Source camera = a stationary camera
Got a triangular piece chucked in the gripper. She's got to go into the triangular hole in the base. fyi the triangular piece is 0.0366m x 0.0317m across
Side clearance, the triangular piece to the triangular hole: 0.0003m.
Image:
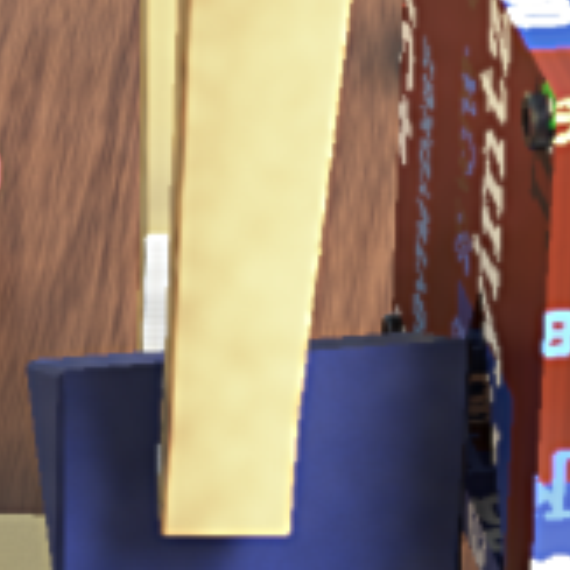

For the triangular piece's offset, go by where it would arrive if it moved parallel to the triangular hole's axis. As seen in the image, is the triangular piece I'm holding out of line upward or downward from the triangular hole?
upward

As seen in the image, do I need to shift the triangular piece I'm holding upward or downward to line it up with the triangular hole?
downward

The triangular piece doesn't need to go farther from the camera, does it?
Yes, it does.
